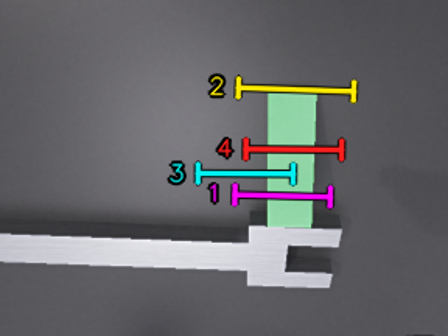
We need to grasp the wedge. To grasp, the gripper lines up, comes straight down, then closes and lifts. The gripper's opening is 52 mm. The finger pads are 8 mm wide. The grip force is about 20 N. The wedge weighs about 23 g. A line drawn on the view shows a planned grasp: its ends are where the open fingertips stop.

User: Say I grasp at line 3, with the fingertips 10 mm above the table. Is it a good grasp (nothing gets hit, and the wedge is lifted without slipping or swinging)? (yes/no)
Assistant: no
